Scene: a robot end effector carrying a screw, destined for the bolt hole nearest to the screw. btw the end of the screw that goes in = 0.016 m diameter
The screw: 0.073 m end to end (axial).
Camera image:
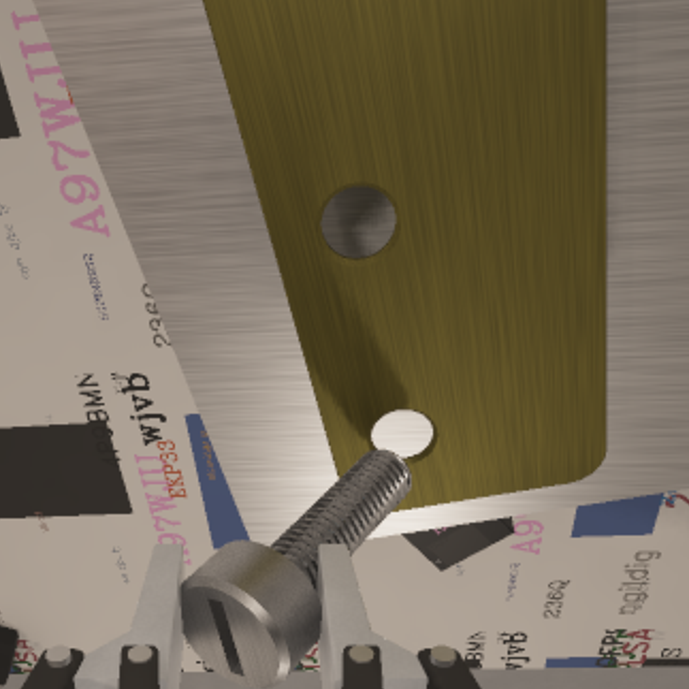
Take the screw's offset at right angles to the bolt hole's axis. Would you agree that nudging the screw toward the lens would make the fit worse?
No

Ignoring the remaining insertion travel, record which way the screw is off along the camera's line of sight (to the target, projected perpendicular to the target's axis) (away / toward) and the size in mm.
Away, 3.5 mm

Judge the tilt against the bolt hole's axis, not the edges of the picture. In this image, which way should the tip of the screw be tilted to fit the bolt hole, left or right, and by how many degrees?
Left, 29 degrees

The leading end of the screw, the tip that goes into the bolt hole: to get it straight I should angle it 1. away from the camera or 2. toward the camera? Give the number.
2

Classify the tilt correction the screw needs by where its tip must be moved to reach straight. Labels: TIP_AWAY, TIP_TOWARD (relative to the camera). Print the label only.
TIP_TOWARD

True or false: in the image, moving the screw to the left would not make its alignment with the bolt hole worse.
False
